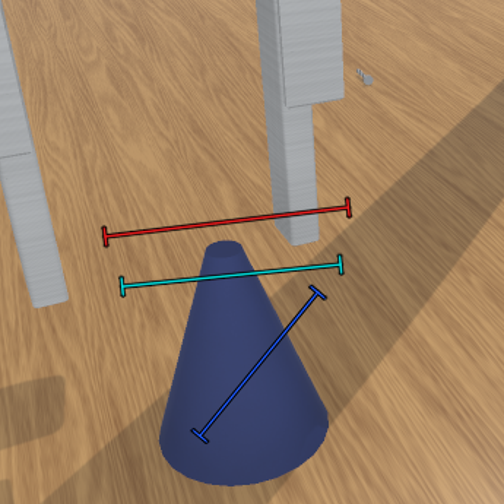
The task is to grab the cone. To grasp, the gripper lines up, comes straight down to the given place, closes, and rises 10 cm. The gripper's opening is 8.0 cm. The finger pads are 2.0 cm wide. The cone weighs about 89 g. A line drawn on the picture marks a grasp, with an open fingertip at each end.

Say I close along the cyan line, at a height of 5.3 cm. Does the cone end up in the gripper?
No
